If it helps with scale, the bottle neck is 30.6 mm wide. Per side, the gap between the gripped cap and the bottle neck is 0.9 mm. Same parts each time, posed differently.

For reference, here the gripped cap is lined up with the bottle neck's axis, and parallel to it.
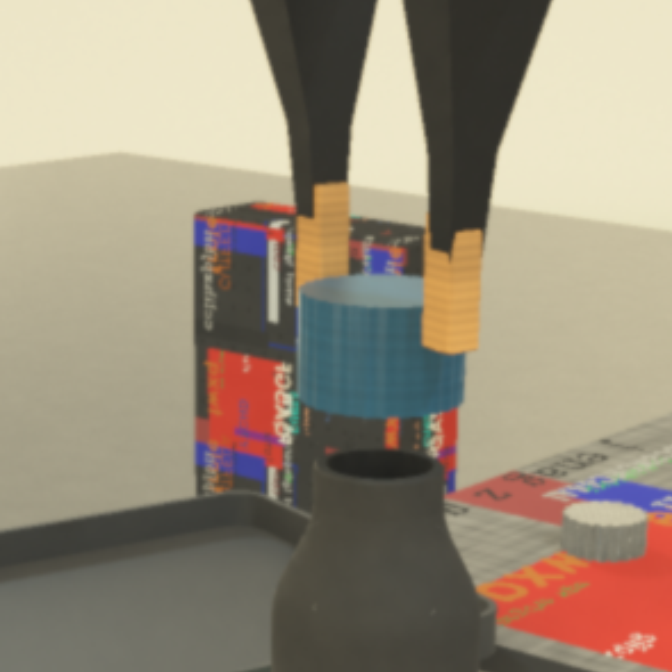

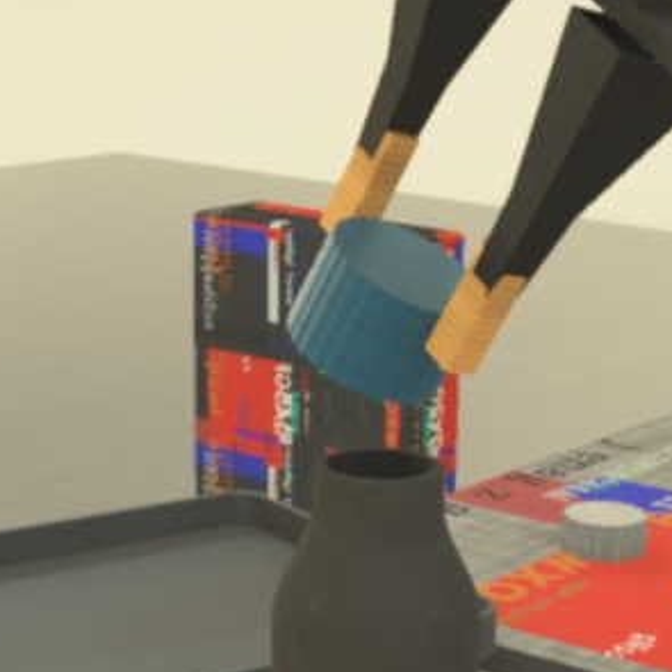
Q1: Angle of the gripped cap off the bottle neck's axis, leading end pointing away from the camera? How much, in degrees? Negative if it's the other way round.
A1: 15
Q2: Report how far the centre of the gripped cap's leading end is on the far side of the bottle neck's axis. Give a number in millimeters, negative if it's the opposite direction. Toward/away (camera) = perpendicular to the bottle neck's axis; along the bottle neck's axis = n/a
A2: 6
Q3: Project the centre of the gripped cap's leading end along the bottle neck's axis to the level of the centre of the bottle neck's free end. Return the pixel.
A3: [361, 456]
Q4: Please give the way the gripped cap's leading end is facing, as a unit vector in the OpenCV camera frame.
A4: [-0.44, 0.74, 0.50]

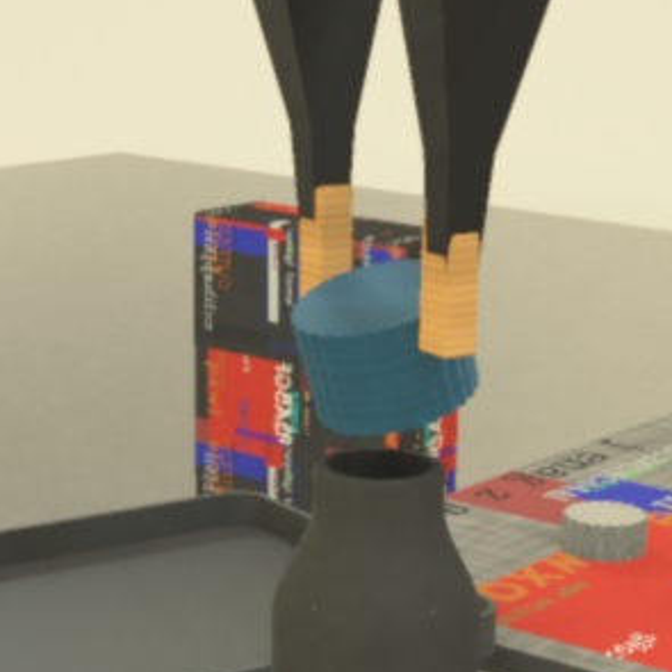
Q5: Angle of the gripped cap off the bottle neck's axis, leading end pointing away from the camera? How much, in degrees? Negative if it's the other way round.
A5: 12
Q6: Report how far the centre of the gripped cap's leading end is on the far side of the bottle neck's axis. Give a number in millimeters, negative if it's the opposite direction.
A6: -1
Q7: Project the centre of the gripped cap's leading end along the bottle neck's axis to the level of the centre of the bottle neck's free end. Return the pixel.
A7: [396, 465]
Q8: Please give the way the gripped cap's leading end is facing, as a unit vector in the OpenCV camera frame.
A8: [0.21, 0.83, 0.52]

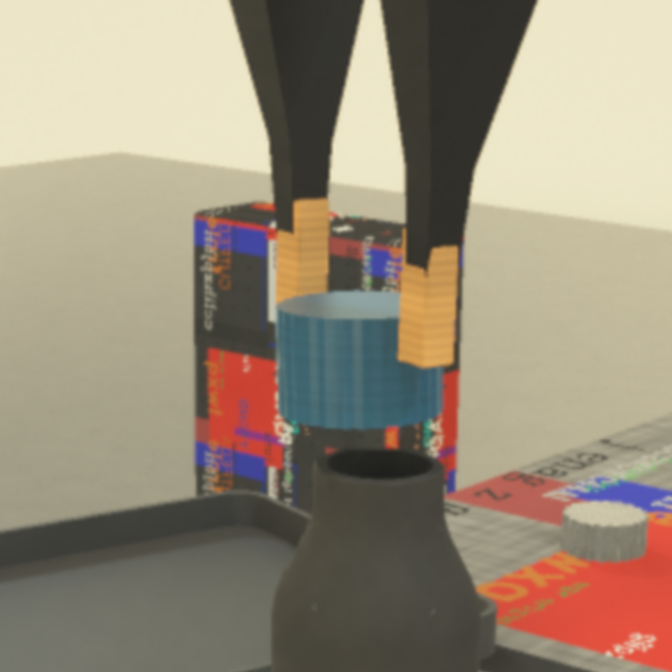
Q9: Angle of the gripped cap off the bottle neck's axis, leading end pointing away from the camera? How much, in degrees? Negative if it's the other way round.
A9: -2
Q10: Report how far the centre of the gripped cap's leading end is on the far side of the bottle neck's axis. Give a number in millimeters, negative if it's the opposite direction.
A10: 6
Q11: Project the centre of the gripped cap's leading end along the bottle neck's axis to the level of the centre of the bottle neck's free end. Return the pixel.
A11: [359, 456]
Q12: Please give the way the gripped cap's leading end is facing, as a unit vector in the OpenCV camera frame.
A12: [0.00, 0.95, 0.31]

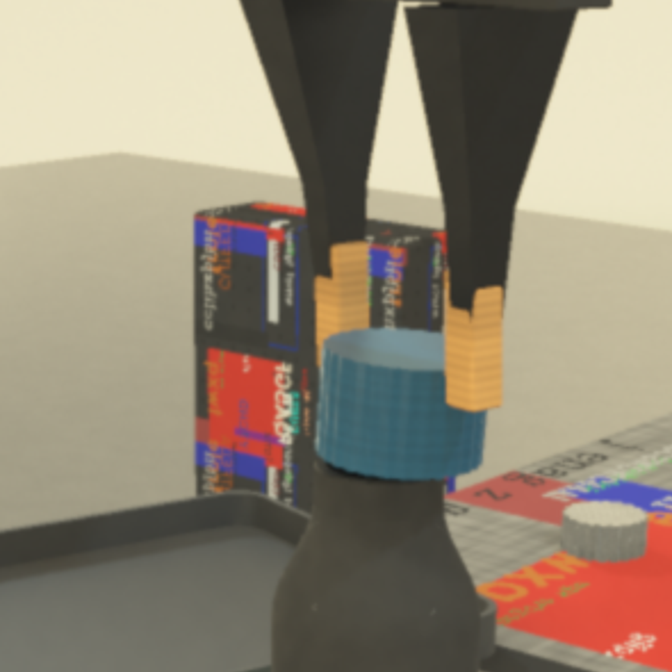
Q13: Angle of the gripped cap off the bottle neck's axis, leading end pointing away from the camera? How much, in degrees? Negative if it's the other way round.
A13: 1
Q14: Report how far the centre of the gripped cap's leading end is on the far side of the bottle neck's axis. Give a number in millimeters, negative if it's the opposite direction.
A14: -6
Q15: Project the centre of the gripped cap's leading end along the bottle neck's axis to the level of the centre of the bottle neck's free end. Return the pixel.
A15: [398, 472]
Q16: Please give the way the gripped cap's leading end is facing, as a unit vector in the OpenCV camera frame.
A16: [-0.08, 0.93, 0.35]

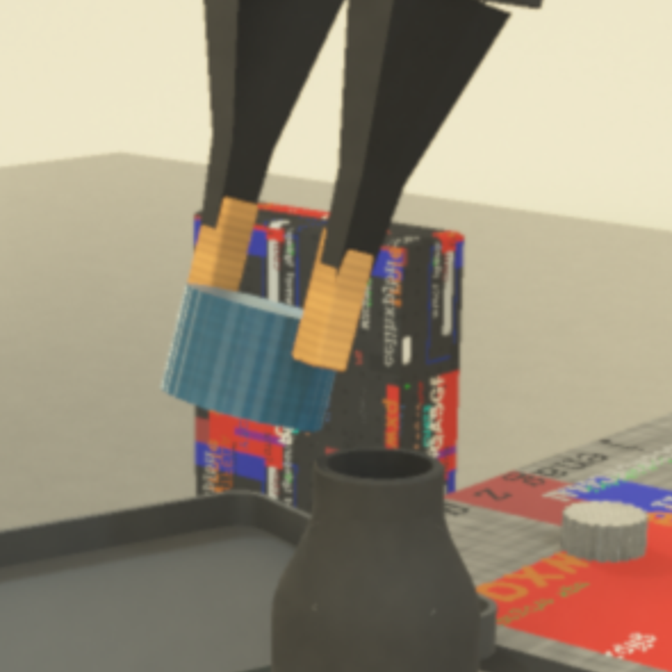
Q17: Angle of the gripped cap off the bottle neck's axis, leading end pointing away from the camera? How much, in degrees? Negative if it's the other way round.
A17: -8
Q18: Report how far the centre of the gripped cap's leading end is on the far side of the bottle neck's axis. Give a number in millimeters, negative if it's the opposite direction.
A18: 8
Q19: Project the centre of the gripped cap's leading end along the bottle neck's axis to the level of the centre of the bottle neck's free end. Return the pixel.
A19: [241, 453]
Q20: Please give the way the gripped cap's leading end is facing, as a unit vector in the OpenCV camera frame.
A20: [-0.26, 0.95, 0.18]

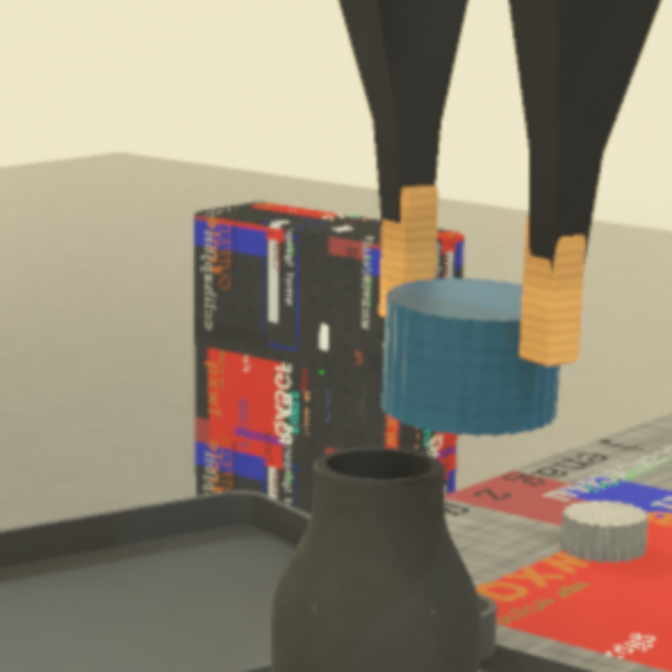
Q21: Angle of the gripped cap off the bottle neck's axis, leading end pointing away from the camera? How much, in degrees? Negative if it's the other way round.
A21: 2
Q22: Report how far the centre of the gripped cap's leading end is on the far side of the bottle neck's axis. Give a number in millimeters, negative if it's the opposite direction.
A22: -23
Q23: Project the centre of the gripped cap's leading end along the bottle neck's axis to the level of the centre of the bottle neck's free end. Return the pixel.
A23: [465, 495]
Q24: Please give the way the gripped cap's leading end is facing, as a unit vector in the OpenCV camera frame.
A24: [-0.05, 0.93, 0.37]

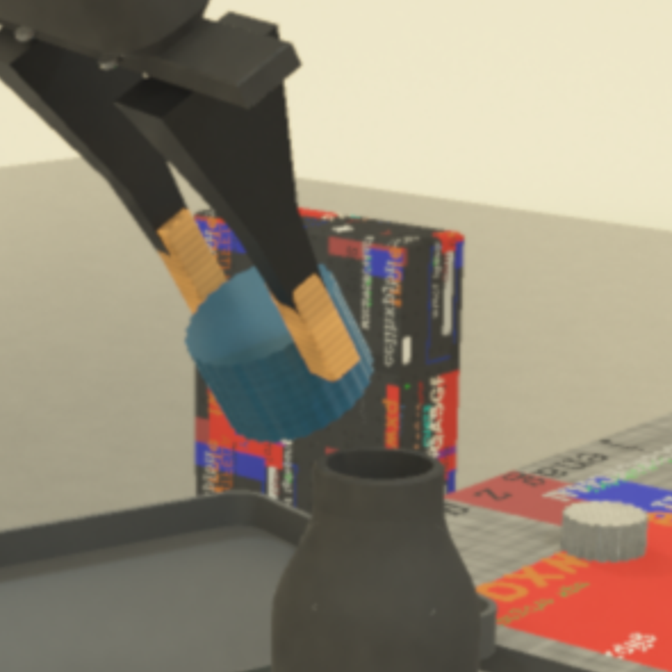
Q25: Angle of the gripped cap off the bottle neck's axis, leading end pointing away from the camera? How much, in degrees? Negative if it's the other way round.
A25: 24
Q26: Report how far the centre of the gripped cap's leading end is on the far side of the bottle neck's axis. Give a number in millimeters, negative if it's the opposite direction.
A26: 28
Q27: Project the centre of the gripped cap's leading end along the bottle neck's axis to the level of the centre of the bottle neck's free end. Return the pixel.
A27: [299, 430]
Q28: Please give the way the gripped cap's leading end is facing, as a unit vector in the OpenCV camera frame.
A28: [0.34, 0.67, 0.66]
